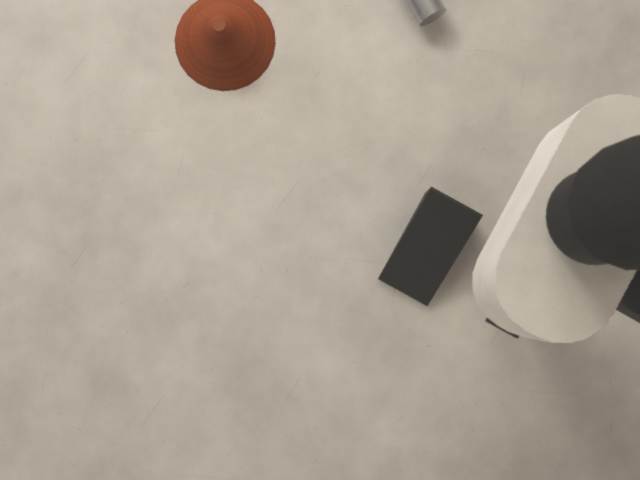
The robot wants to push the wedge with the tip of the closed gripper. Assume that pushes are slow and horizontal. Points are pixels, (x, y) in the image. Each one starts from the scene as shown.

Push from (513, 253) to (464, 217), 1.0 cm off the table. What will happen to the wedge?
It slides, and turns counterclockwise by about 15° (seen from above).

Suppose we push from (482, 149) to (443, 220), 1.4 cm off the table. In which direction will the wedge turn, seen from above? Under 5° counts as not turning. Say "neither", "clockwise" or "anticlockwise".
neither

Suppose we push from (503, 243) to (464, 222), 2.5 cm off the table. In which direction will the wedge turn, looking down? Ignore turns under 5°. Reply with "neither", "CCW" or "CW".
CCW

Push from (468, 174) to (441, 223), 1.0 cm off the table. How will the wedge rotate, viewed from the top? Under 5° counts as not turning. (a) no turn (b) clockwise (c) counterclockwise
a

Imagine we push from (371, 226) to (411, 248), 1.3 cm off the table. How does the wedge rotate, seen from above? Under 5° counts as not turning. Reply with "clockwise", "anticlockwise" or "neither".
anticlockwise

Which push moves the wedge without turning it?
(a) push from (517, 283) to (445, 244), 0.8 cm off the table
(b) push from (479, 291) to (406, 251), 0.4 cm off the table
(a)
